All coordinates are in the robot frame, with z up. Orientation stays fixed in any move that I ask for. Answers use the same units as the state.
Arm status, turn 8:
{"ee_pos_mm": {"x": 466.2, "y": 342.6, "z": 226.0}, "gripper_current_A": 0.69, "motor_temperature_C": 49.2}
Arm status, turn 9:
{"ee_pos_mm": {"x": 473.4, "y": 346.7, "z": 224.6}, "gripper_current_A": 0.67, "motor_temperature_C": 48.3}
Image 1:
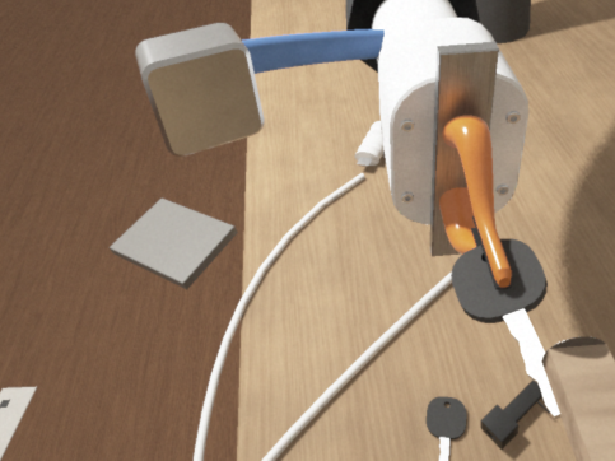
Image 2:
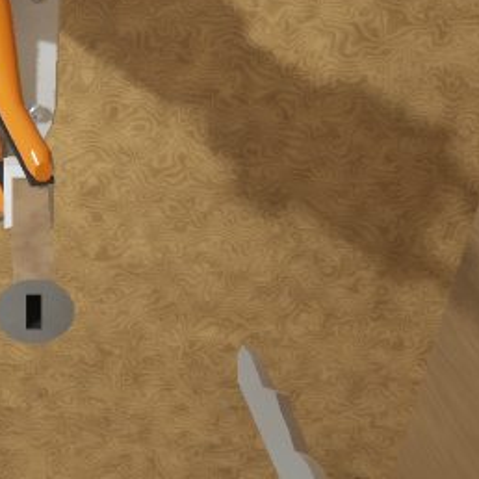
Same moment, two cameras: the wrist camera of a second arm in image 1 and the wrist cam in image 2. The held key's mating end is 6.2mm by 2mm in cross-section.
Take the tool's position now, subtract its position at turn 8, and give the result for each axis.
{"x": 7.2, "y": 4.1, "z": -1.4}
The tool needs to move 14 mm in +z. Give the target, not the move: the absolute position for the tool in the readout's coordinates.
{"x": 473.4, "y": 346.7, "z": 238.6}
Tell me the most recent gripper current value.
0.67 A
